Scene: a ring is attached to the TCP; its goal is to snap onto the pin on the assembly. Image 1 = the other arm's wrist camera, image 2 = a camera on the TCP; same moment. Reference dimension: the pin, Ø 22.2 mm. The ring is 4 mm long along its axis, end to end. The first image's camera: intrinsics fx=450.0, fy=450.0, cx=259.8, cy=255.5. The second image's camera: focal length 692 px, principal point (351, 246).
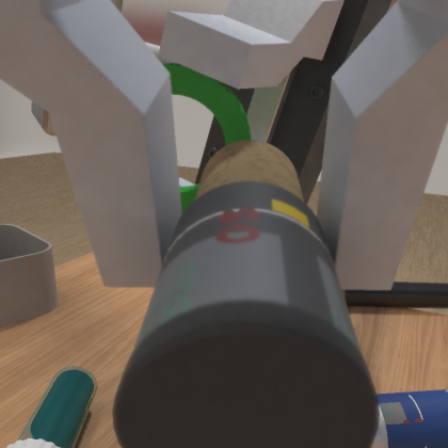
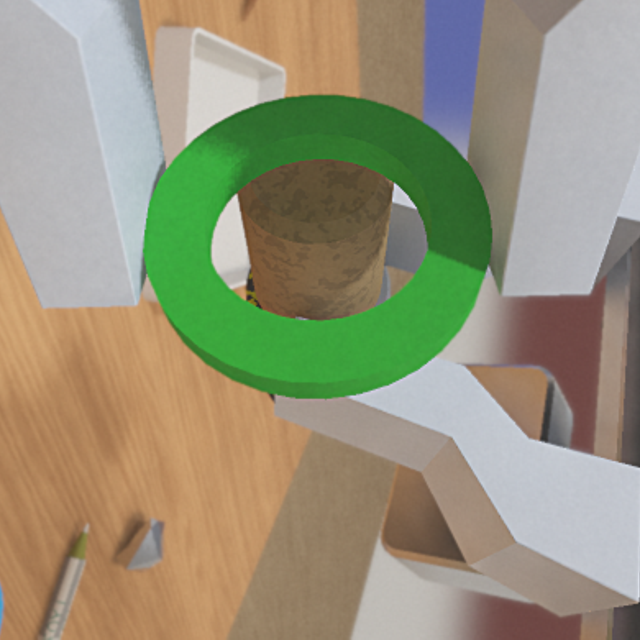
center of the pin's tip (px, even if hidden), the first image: (249, 185)
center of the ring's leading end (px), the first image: (176, 145)
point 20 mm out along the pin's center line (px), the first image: (250, 159)
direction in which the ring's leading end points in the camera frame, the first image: [0.02, 0.47, -0.88]
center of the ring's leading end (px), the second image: (319, 242)
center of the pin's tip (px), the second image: (314, 168)
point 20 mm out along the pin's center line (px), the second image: (311, 56)
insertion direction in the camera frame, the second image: [-0.02, 0.54, 0.84]
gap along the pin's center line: 10.3 mm
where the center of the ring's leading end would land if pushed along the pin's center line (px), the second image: (320, 288)
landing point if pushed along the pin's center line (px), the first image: (169, 158)
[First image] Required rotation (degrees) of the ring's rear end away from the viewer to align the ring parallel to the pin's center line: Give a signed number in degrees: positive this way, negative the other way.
-1
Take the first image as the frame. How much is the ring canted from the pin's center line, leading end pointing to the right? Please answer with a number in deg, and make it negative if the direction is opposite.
0
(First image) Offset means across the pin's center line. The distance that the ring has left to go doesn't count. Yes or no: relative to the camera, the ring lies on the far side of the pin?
No
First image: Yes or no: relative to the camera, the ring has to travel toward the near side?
No
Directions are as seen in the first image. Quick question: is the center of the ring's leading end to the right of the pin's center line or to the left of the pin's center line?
left
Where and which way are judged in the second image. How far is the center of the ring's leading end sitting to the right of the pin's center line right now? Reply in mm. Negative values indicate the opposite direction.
0.4
